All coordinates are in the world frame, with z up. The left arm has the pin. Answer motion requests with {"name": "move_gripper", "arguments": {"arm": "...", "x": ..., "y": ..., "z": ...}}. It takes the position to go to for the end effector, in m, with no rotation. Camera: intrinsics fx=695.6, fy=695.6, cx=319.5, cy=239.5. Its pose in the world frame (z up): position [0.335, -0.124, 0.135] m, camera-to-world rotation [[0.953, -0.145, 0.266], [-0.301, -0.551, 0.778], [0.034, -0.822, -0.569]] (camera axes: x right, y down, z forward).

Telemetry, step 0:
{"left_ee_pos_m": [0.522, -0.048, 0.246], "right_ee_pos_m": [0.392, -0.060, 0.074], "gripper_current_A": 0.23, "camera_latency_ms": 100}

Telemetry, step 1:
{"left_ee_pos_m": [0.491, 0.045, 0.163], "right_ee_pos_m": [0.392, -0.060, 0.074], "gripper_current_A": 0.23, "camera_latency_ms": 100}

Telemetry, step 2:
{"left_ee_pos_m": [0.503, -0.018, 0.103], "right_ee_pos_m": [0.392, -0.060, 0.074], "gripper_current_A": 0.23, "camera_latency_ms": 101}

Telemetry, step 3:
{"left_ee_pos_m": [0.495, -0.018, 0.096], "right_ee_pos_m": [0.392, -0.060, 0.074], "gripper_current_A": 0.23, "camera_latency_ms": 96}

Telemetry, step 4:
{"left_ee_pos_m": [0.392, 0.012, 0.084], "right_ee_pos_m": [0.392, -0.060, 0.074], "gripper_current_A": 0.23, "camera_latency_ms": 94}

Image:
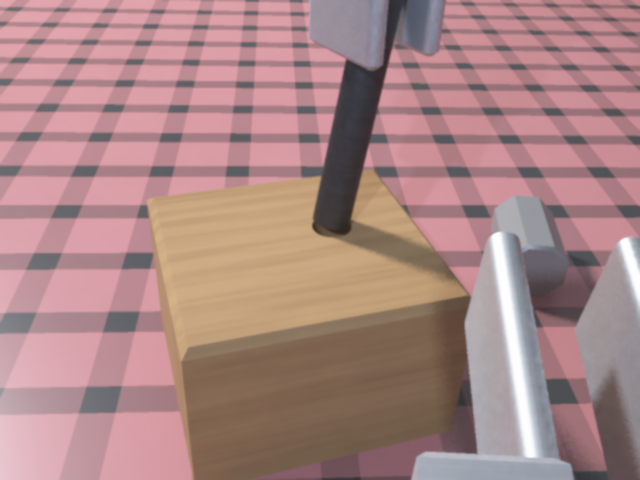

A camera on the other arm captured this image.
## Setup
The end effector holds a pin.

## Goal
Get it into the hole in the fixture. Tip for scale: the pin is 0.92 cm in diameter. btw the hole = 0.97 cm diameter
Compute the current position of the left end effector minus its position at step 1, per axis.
[-0.099, -0.033, -0.079]
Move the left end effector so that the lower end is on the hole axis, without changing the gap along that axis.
{"name": "move_gripper", "arguments": {"arm": "left", "x": 0.392, "y": 0.011, "z": 0.084}}
